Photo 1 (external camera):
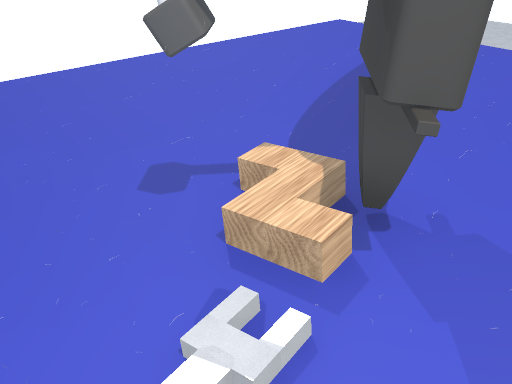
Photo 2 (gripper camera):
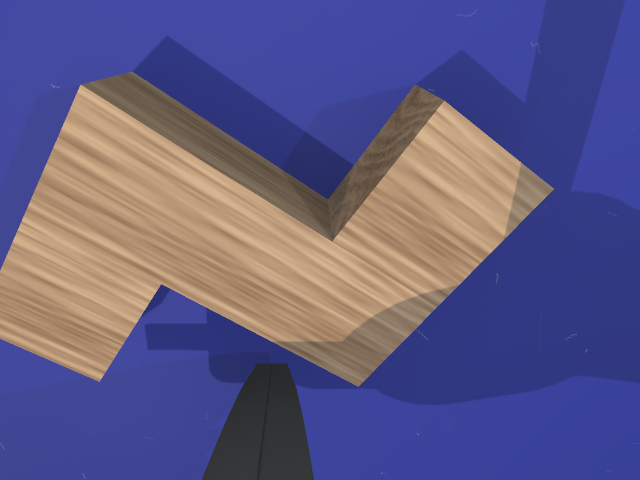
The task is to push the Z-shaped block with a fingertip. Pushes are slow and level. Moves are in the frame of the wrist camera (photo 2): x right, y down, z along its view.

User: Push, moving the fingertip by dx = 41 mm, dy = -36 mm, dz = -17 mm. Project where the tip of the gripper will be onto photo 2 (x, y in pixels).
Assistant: (428, 251)

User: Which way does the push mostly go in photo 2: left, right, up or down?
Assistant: right

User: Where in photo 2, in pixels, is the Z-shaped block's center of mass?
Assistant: (251, 238)

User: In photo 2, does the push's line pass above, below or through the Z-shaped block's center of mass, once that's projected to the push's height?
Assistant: Below it

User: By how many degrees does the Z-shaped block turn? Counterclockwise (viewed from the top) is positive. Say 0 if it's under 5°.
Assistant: 34

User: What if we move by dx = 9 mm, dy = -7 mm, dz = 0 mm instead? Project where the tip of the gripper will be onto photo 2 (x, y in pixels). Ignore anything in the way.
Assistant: (305, 348)
